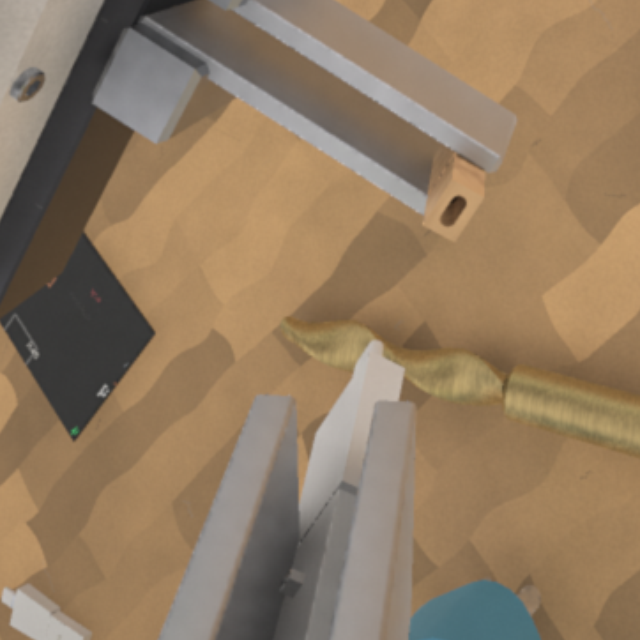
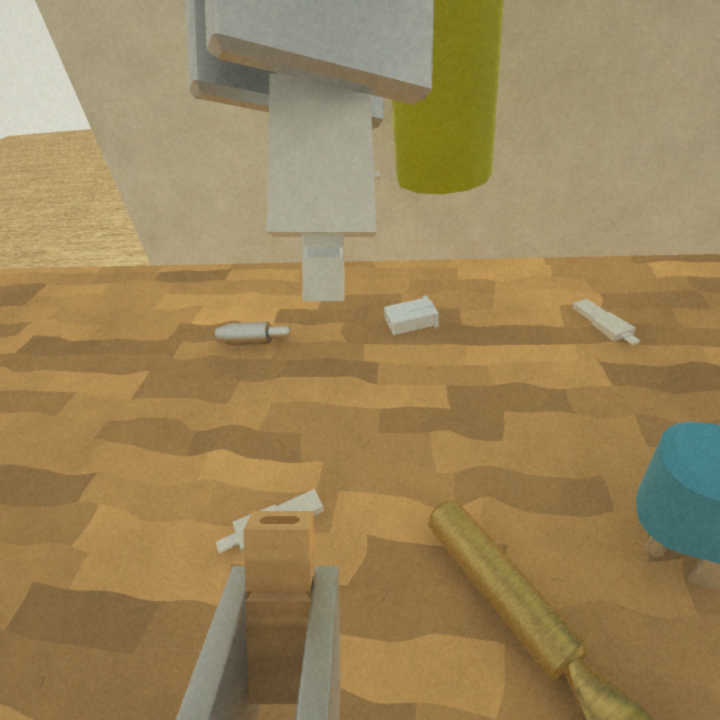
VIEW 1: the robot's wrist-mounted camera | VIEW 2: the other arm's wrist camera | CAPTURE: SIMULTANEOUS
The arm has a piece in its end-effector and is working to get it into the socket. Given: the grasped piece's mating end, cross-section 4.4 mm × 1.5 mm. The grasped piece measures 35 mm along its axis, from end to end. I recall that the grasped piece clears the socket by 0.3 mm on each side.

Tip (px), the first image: [369, 355]
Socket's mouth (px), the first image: [453, 211]
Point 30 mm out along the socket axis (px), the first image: [439, 355]
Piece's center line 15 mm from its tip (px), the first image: [345, 467]
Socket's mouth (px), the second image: [279, 520]
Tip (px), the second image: [323, 300]
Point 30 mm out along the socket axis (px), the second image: [274, 270]
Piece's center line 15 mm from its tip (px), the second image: [321, 150]
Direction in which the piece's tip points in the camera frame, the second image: [0.00, 0.99, 0.13]
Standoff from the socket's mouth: 27 mm
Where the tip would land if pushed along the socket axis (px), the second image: [325, 540]
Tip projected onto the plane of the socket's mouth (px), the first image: [398, 228]
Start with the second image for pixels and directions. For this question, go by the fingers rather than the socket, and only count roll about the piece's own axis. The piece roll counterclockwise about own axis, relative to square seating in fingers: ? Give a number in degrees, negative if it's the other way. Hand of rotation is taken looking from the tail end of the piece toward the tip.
-29
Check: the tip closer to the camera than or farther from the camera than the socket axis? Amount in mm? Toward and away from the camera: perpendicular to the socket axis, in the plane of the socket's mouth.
6 mm closer
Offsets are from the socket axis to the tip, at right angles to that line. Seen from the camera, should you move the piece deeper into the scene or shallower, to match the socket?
Deeper
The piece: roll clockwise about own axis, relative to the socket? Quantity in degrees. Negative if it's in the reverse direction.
0
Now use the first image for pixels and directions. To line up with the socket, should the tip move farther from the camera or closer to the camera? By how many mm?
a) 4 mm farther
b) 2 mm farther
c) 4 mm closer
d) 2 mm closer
c
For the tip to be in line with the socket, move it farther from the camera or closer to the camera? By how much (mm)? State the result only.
4 mm closer
